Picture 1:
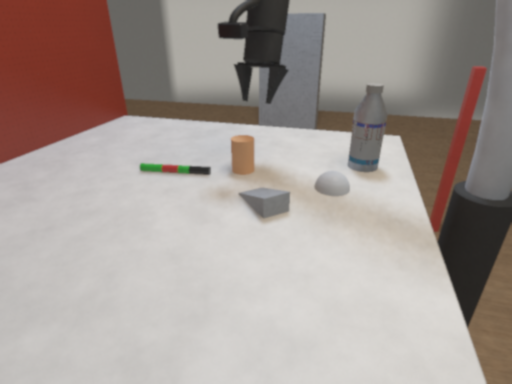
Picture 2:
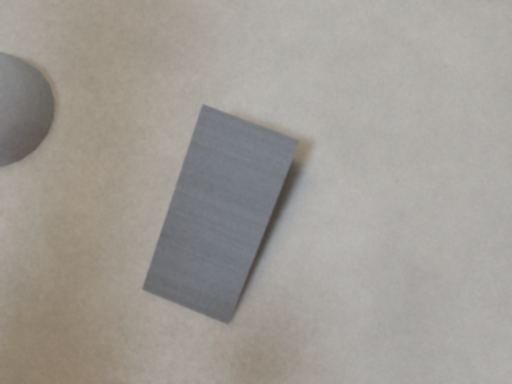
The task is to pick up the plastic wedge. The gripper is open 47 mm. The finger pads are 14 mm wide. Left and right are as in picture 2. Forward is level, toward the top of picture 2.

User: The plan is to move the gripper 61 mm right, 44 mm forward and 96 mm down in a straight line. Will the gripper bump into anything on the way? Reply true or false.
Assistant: true
